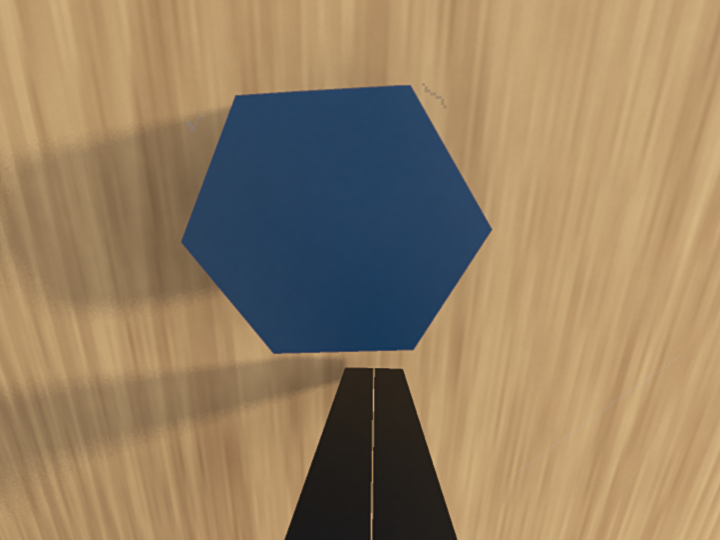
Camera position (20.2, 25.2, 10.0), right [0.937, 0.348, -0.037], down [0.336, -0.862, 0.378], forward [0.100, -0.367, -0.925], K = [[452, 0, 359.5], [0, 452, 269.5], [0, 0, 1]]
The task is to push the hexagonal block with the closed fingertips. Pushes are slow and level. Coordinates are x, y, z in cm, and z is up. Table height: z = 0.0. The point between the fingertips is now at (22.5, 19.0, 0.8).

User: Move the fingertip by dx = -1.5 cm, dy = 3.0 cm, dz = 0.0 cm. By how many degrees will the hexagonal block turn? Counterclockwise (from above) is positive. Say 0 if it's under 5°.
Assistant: 0

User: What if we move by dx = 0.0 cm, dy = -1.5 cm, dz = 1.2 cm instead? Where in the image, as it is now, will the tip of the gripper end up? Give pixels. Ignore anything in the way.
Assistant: (350, 455)

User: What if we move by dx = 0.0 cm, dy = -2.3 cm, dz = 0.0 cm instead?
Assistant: (342, 445)
